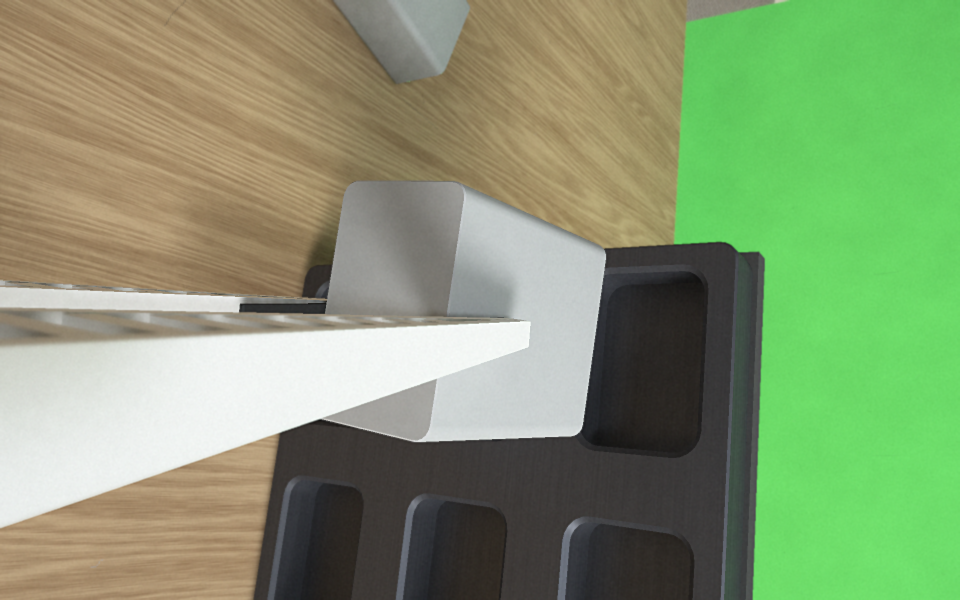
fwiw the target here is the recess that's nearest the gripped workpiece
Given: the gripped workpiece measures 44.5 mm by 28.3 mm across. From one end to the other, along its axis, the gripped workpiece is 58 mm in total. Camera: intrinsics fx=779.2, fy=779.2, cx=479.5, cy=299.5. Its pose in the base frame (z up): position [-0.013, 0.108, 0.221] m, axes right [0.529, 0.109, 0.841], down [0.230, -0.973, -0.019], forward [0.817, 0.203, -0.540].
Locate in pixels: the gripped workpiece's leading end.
(540, 333)
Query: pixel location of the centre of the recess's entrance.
(638, 357)
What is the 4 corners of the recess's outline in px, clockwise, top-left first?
(589, 273), (704, 268), (694, 454), (575, 443)
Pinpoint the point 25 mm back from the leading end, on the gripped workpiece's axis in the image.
(483, 323)
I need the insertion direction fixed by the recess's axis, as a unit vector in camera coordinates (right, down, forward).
[0.53, 0.23, 0.82]
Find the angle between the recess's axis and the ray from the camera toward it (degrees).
23
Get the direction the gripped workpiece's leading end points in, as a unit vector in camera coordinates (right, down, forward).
[0.54, 0.13, 0.83]
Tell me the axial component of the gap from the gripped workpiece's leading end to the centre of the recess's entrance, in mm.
47.3
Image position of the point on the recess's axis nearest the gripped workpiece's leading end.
(565, 323)
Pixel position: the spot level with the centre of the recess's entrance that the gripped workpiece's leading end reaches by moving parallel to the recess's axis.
(617, 366)
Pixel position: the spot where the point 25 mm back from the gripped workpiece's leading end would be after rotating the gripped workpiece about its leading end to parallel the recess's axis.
(485, 310)
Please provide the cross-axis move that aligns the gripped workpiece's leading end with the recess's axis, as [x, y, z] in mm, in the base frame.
[0.0, 2.5, 6.1]
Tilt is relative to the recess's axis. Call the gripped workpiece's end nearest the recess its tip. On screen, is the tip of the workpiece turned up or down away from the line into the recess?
up
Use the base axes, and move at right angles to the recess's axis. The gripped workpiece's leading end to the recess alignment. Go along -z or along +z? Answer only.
+z
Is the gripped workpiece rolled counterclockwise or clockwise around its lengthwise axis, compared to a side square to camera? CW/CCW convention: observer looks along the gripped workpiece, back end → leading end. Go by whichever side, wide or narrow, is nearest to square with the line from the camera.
Counterclockwise
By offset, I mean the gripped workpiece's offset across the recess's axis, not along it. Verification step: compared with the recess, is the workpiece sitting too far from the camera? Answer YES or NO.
YES
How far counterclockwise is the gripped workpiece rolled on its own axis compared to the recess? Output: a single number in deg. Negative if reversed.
-6
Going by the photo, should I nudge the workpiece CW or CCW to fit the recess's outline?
Nudge it 6° CCW.
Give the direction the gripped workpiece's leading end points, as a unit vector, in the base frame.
[0.99, 0.10, 0.01]
